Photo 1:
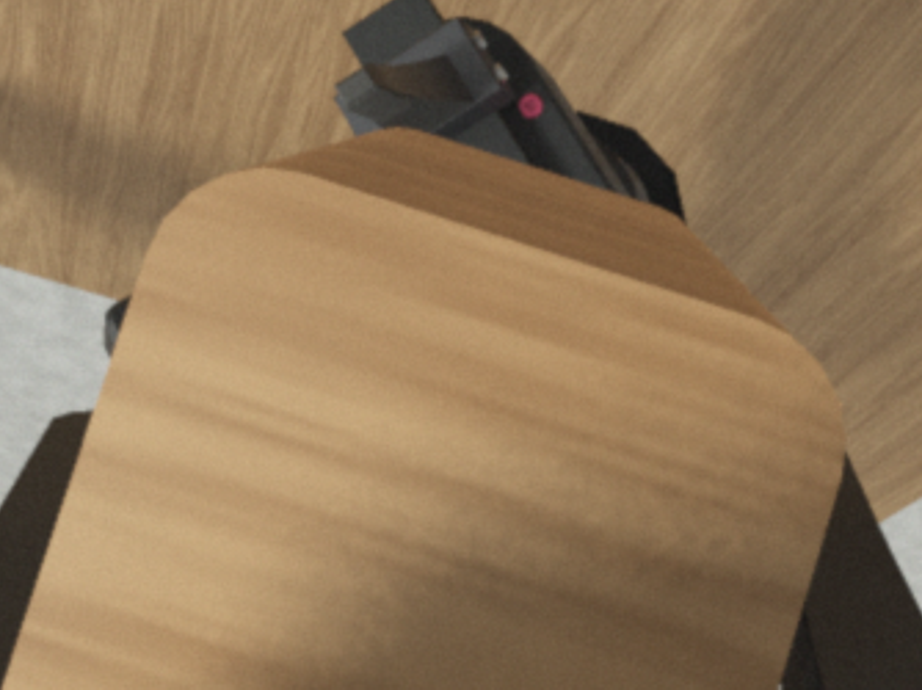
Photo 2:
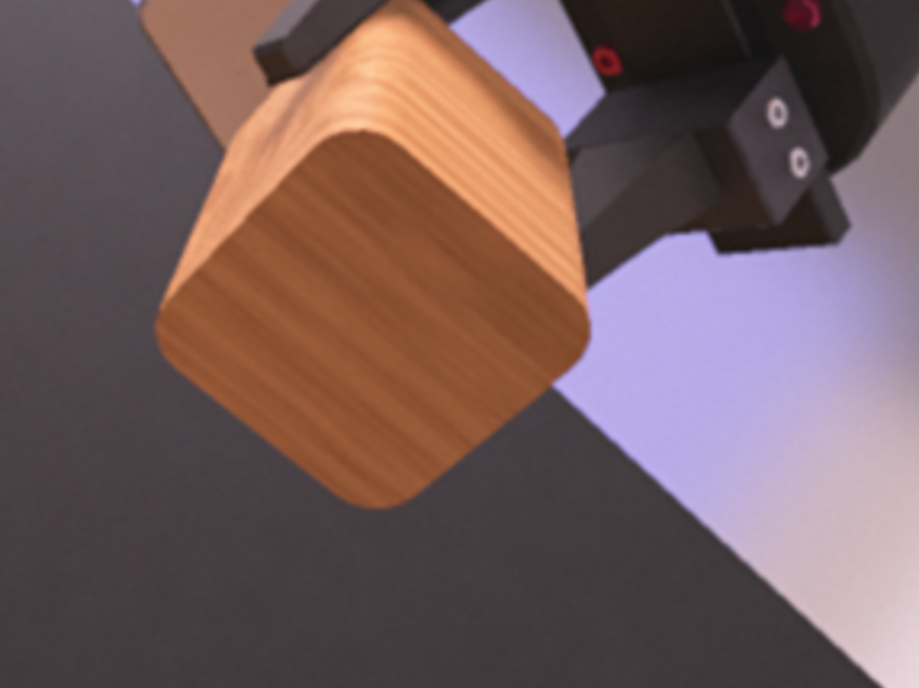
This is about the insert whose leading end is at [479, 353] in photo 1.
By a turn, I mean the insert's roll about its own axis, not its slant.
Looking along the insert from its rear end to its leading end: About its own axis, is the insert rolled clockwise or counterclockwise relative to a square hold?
Clockwise
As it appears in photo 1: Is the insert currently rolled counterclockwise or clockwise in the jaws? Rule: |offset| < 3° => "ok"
Clockwise
